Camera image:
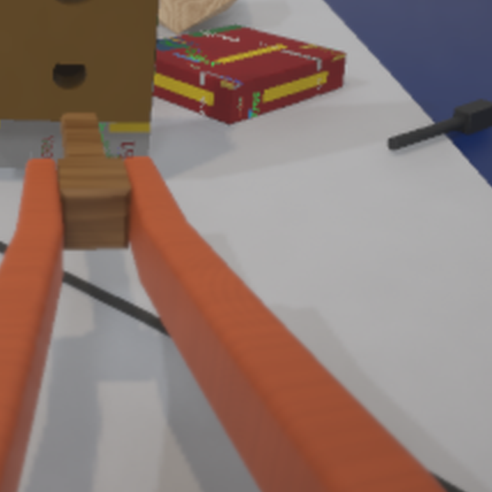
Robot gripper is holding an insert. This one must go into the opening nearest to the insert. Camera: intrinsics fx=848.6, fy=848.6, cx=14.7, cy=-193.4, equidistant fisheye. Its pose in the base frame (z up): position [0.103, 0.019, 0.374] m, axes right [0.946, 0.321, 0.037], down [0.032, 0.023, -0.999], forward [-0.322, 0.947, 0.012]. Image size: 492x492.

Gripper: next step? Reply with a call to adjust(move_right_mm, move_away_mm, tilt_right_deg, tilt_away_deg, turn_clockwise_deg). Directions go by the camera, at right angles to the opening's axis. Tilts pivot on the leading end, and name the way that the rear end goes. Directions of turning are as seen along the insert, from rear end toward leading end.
adjust(-0.1, 0.4, 1, 2, 2)

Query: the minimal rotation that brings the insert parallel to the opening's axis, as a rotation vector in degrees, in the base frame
[1, 0, 1]

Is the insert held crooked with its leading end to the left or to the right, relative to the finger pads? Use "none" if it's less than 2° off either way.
none

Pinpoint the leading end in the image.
[79, 123]

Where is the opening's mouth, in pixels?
[69, 74]

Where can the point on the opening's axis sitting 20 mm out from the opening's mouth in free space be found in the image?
[74, 97]

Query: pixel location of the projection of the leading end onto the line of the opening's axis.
[79, 124]
